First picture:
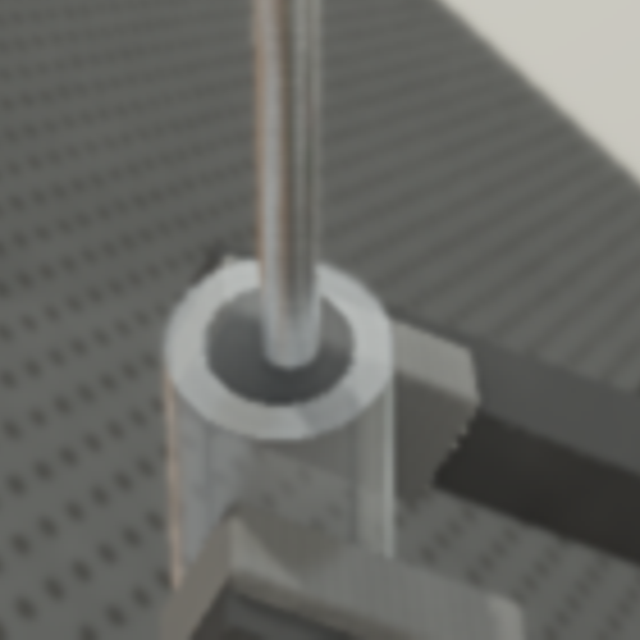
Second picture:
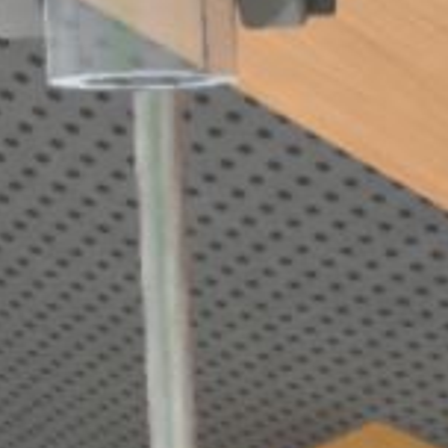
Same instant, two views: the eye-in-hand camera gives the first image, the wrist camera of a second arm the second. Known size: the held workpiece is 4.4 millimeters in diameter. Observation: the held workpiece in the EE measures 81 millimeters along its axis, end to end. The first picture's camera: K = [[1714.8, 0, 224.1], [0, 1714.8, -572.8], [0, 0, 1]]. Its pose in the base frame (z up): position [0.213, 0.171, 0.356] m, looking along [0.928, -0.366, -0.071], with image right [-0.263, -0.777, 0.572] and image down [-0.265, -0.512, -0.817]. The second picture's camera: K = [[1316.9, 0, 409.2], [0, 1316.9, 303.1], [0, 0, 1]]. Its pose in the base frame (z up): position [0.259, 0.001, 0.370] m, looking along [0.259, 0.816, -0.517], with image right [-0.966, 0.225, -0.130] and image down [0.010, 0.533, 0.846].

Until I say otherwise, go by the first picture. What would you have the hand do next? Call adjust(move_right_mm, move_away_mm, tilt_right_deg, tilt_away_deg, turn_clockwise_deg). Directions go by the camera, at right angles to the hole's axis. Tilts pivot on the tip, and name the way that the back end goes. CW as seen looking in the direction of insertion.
adjust(-0.8, 1.2, 0, 0, 0)
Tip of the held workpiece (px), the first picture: [289, 343]
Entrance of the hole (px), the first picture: [279, 343]
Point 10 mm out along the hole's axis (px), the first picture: [277, 234]
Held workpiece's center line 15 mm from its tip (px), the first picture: [287, 176]
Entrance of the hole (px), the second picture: [145, 81]
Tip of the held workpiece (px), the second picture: [156, 91]
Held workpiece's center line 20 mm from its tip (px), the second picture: [167, 306]
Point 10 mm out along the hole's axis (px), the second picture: [150, 188]
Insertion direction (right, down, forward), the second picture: [-0.03, -1.00, -0.09]
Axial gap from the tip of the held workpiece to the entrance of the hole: 1.1 mm
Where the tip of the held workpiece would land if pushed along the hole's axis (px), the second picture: [156, 80]
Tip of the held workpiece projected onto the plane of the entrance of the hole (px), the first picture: [290, 355]
